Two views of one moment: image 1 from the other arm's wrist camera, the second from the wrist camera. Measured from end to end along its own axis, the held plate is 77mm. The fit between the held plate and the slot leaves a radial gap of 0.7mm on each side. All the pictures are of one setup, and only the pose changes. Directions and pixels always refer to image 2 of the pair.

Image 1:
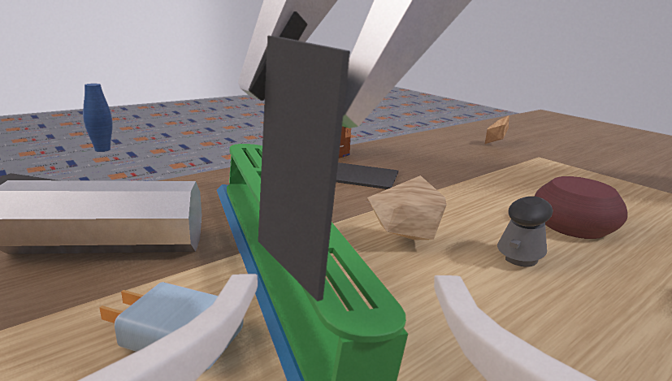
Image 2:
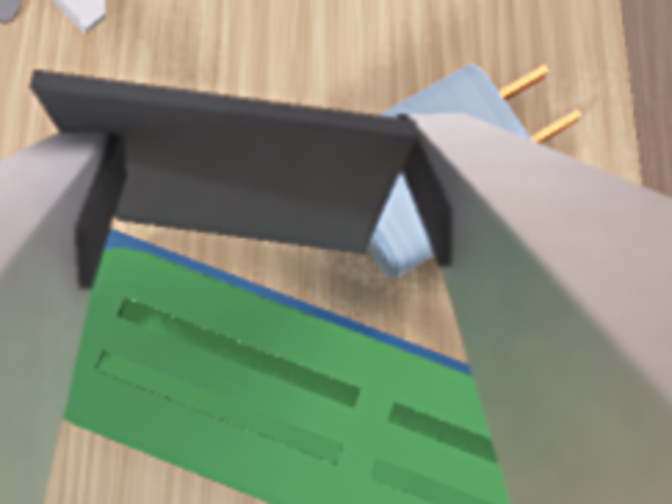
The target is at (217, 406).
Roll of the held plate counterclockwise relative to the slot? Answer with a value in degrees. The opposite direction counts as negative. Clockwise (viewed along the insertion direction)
13
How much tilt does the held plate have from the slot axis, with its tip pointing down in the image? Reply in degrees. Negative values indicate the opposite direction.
2
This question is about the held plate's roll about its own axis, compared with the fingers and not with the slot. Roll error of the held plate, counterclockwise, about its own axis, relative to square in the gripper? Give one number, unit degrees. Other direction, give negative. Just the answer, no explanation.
-11
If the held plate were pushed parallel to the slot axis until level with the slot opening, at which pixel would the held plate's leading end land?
(244, 238)
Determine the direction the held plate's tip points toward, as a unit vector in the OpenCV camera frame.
[-0.05, 0.40, 0.91]

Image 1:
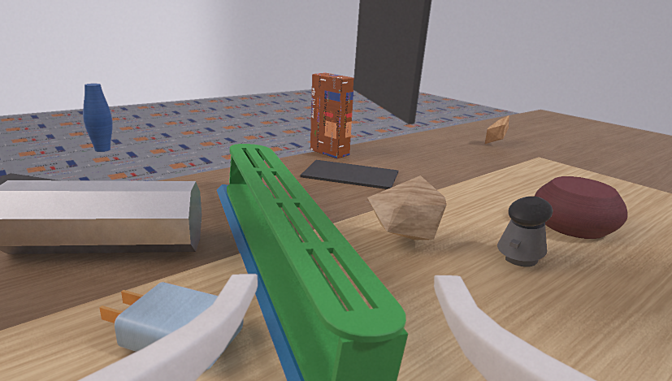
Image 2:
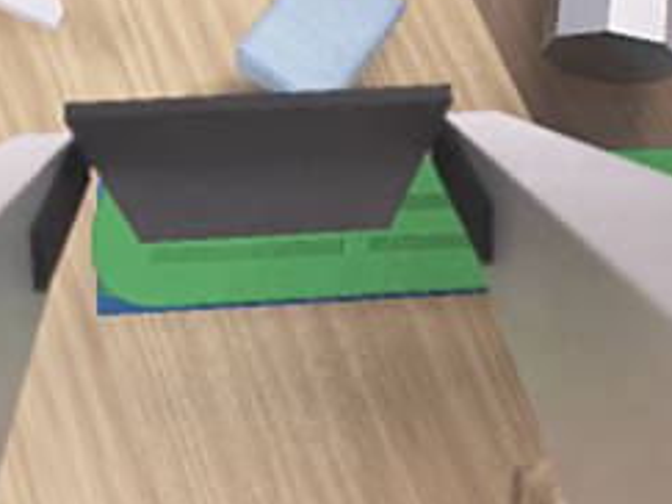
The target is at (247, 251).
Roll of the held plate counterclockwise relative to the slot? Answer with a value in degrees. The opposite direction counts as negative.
0
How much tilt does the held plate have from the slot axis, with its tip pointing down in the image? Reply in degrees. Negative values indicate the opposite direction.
7
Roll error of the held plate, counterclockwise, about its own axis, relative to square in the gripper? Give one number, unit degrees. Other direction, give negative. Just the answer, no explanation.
0
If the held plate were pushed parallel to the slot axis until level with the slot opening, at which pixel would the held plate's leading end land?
(247, 251)
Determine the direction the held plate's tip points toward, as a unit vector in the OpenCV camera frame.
[-0.05, 0.40, 0.91]
